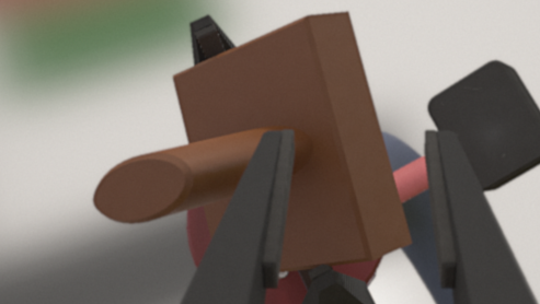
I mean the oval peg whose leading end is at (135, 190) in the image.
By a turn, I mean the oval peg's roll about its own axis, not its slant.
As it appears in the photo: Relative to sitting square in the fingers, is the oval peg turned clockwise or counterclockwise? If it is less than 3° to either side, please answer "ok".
Clockwise
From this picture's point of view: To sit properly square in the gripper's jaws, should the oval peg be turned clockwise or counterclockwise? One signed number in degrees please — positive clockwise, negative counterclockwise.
-17
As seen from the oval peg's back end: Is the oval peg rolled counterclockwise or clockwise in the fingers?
Counterclockwise
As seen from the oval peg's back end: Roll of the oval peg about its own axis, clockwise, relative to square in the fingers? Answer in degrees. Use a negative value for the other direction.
-17
